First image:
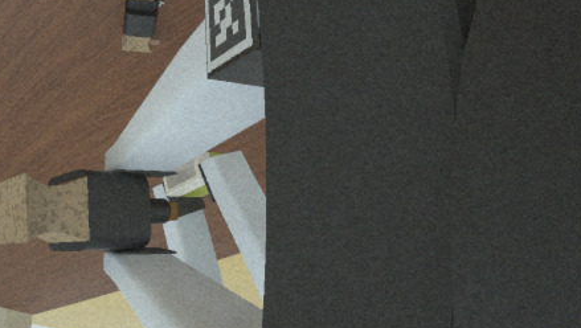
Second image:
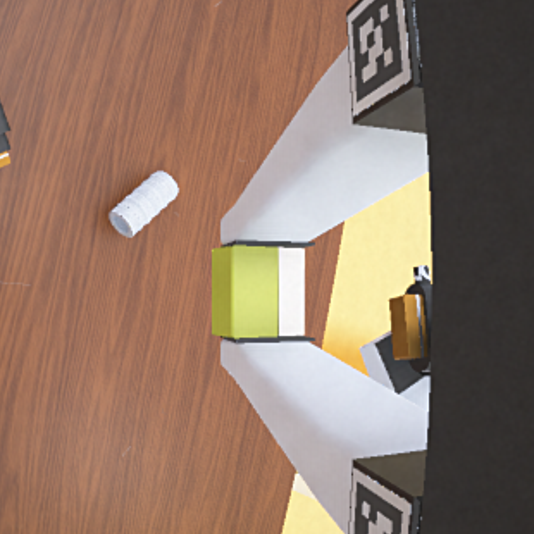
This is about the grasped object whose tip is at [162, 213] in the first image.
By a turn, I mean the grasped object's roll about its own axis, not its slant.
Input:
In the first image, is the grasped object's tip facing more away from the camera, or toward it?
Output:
away

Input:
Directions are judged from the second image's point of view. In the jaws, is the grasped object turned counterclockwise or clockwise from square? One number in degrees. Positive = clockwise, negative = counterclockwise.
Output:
5
